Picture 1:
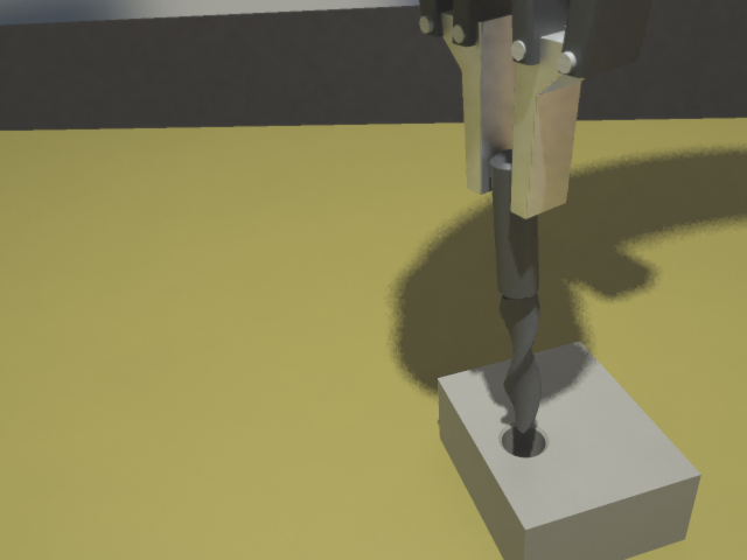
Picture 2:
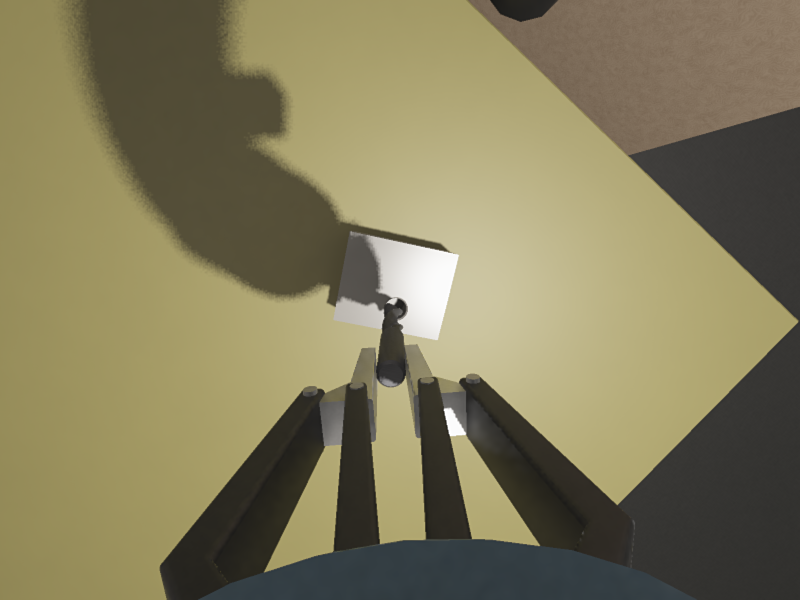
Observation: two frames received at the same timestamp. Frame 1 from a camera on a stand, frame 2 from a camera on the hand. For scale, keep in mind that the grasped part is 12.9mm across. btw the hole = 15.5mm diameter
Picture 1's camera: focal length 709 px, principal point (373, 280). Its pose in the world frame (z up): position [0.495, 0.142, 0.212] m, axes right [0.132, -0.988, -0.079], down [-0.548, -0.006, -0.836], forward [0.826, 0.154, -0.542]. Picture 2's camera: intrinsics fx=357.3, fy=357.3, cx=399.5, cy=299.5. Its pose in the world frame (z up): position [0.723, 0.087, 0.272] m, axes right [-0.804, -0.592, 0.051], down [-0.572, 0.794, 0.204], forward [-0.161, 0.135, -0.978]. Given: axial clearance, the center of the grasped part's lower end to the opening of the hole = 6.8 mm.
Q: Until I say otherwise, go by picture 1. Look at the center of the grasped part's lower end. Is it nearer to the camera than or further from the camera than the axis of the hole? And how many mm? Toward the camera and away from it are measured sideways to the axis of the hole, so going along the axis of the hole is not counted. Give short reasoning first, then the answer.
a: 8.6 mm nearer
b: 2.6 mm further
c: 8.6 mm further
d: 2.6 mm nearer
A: Picture 1: leading end at (523, 420), hole at (523, 439)
Picture 2: leading end at (393, 309), hole at (395, 309)
Let g be the gap along the axis, d the offset away from picture 1's camera, and s the offset to the right in picture 1
s ≈ -0.3 mm
In picture 1 it looks 6.6 mm out along the axis: 0.7 g + 0.71 d = 6.6
In picture 2 it looks -0.2 mm out along the axis: 0.23 g - 0.75 d - 0.62 s = -0.2
Solving: g = 6.8 mm, d = 2.6 mm
Final answer: b

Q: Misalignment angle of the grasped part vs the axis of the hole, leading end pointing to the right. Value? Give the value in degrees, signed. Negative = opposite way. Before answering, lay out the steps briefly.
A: Leading end at (523, 420)
50 mm back along its center line: (519, 305)
If it were straight, that would be at (529, 305)
The difference has a component of 10.3 px to the left
At about 3.22 px/mm, that's 10.3 / 3.22 = 3.2 mm
Its tail end leans asin(3.2 / 50) = 4° that way, so its leading end points to the right
Final answer: 4

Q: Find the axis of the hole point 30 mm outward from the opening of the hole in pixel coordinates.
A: (526, 375)

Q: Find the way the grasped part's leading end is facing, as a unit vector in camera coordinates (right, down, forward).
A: [0.14, 0.84, 0.53]

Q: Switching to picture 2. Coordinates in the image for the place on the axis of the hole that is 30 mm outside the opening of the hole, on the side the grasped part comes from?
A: (397, 319)

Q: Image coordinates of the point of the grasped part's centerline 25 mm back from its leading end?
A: (392, 320)

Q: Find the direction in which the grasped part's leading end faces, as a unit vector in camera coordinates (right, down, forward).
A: [-0.01, -0.25, 0.97]

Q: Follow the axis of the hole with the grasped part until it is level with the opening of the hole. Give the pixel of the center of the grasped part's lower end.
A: (392, 307)

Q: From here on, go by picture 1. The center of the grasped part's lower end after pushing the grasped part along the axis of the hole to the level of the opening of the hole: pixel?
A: (523, 434)

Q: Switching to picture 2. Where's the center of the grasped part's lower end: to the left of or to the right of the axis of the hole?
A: Left

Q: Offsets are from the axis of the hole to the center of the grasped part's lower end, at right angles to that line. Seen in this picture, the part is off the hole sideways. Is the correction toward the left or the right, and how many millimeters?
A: Toward the right, 2.1 mm
